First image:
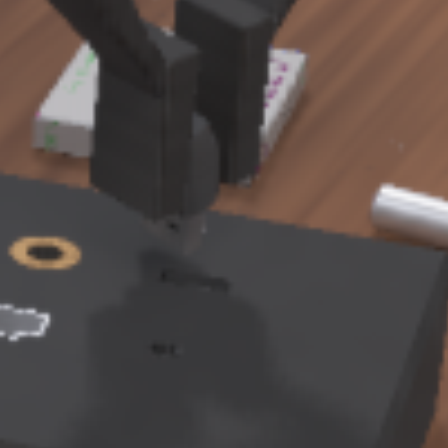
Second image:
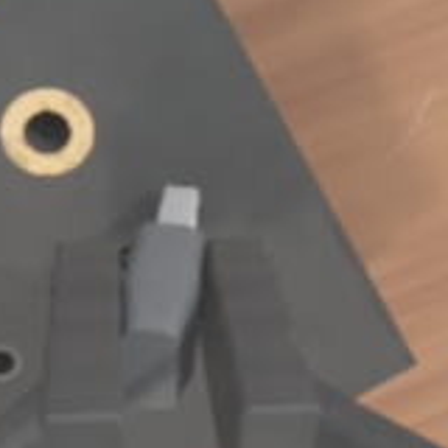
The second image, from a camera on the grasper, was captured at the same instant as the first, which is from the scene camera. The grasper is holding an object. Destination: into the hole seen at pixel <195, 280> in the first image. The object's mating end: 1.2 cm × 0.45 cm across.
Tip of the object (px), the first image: (169, 234)
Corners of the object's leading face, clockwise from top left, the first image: (136, 223), (154, 211), (202, 245), (185, 257)
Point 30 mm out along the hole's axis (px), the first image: (210, 131)
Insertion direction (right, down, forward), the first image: [0.02, 0.88, 0.47]
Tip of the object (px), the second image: (180, 221)
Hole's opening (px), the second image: (147, 277)
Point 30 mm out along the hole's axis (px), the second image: (174, 400)
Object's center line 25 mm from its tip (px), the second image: (155, 341)
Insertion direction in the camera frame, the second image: [-0.17, -0.37, 0.91]
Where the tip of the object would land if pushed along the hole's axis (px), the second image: (177, 211)
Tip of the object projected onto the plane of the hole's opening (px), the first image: (168, 250)

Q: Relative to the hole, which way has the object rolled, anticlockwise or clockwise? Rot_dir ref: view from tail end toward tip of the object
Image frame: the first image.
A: Clockwise

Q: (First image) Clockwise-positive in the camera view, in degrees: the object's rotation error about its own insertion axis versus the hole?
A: 31°

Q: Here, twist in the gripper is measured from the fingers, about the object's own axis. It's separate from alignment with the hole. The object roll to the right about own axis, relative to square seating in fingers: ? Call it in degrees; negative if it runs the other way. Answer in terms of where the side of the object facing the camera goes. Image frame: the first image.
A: 1

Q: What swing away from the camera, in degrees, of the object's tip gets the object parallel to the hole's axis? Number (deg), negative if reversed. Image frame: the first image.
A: -17

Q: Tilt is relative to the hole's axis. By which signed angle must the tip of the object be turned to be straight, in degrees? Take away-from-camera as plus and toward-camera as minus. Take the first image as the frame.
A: -17°

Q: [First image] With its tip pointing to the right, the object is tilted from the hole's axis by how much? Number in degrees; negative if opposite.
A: 2

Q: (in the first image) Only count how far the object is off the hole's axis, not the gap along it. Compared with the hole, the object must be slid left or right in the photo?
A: Right

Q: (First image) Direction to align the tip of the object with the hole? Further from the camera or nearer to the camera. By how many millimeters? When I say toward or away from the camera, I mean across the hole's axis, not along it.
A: Nearer, 10.2 mm

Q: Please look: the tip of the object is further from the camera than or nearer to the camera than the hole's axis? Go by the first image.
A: Further
